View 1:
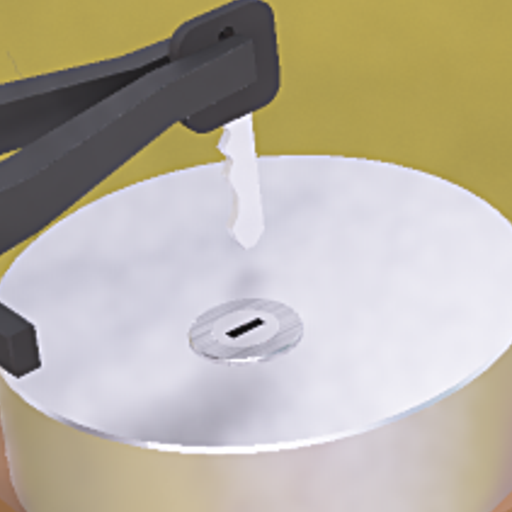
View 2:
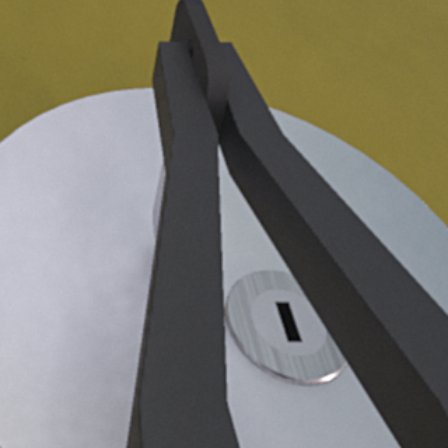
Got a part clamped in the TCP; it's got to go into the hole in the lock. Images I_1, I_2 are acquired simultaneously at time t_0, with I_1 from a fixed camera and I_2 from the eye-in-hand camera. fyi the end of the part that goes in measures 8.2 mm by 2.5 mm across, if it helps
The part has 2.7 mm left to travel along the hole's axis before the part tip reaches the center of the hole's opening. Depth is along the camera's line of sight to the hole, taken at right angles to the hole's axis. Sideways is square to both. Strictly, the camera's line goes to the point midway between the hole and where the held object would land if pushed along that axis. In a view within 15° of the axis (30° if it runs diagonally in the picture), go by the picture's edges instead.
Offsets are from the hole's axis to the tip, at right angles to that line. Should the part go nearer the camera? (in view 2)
Yes

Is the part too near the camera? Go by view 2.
No
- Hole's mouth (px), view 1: (245, 328)
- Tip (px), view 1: (247, 245)
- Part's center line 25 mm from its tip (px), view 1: (235, 144)
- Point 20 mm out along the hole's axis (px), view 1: (235, 246)
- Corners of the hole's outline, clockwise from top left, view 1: (224, 333), (258, 317), (266, 322), (232, 339)
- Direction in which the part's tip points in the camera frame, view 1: [0.11, 0.87, 0.48]
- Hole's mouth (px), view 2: (288, 321)
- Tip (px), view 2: (159, 235)
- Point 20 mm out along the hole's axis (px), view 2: (313, 258)
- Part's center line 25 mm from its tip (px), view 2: (177, 154)
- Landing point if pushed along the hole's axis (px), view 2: (158, 243)
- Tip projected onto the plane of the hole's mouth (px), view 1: (248, 256)
